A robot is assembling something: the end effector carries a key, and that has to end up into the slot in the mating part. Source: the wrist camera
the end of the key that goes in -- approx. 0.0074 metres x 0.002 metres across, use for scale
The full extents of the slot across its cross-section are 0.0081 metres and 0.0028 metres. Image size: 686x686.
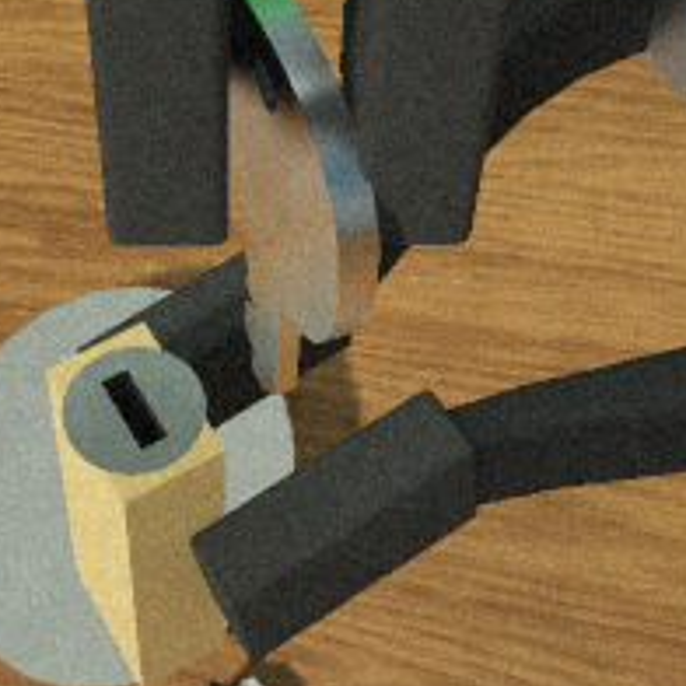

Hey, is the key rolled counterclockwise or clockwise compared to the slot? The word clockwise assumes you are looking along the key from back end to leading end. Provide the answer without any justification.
Clockwise
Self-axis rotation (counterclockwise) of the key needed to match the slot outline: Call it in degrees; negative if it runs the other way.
8
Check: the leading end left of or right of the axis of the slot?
Right
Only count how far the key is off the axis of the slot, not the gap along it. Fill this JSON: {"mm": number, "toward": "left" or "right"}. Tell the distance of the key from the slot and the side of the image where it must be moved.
{"mm": 12.1, "toward": "left"}
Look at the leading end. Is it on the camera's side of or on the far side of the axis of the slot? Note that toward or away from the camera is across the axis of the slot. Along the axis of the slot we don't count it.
Camera's side
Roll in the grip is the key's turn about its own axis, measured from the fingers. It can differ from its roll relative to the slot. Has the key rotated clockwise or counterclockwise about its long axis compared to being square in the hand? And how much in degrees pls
21 deg counterclockwise
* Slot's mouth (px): (134, 409)
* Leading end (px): (267, 374)
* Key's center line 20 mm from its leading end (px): (275, 247)
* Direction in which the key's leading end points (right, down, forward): [-0.04, 0.65, 0.76]
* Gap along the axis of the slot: 7.7 mm
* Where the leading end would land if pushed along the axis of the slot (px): (266, 417)
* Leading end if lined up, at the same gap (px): (130, 365)
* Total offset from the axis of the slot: 12.2 mm
